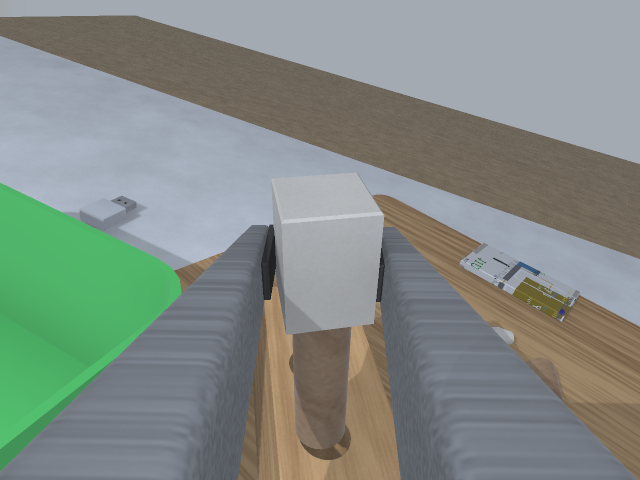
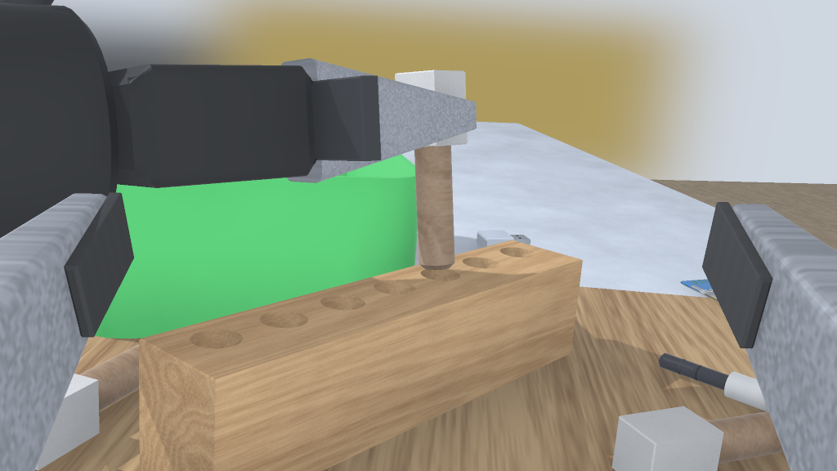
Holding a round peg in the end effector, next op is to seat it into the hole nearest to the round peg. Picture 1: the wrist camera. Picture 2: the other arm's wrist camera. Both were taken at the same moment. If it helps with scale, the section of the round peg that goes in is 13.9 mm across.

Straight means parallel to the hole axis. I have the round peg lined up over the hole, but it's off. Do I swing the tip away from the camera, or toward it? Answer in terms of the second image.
Away from the camera.
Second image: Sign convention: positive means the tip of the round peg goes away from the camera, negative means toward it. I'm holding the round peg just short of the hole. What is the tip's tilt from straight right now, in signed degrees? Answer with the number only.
-7
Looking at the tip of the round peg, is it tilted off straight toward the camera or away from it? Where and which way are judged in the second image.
Toward
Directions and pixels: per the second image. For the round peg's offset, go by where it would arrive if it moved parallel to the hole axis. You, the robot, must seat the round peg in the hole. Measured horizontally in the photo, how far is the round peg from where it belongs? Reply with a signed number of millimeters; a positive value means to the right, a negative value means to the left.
-1.5 mm
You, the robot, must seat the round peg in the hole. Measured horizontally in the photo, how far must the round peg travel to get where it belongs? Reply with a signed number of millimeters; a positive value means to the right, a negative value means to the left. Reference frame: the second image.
+1.5 mm
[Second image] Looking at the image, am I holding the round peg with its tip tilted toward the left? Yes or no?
No
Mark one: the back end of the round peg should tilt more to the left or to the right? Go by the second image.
right
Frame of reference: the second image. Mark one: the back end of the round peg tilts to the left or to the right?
left
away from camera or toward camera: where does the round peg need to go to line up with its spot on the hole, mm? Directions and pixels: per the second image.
toward camera, 1.1 mm
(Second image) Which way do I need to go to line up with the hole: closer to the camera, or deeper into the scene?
Closer to the camera.
